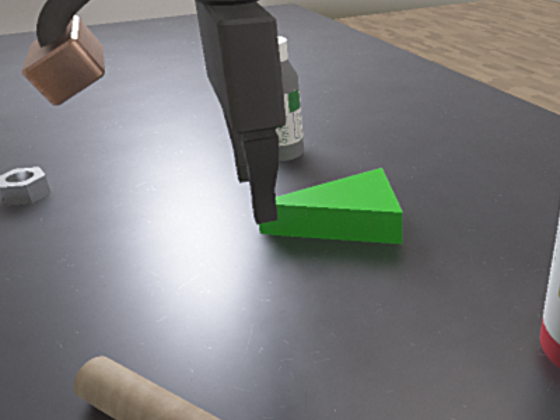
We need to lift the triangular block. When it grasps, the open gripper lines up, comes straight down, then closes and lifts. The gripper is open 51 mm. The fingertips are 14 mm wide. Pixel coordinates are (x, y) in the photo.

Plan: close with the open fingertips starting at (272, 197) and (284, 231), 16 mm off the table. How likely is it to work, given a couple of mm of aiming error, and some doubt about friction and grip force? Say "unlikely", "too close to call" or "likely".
likely
